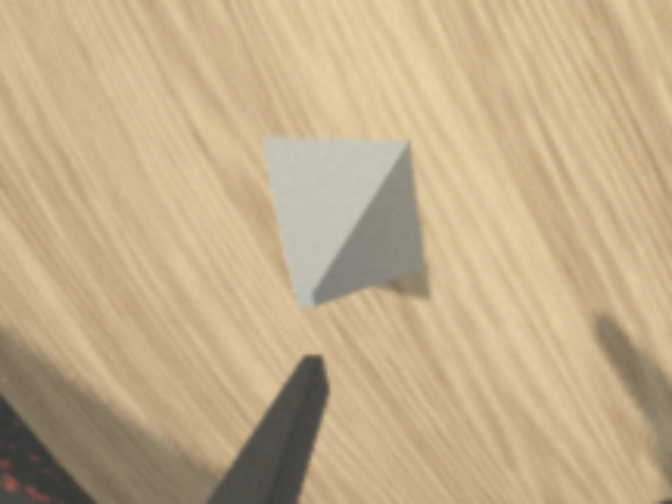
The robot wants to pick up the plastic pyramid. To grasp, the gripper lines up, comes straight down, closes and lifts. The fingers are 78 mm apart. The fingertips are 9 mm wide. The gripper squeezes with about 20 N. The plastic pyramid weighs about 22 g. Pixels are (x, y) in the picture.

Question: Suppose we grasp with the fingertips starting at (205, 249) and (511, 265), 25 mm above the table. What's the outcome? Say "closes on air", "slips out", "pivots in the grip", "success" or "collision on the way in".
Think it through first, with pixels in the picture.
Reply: Way in: clear.
The fingers overlap it by 16 mm from their tips.
Width at the pads: 18 mm
Once gripped, the pads press on it about 25° from head-on.
Weight: about 22 g
Center of mass: (334, 228), 0 mm horizontally from the middle of where it's gripped
The pads can hold that.
Answer: success
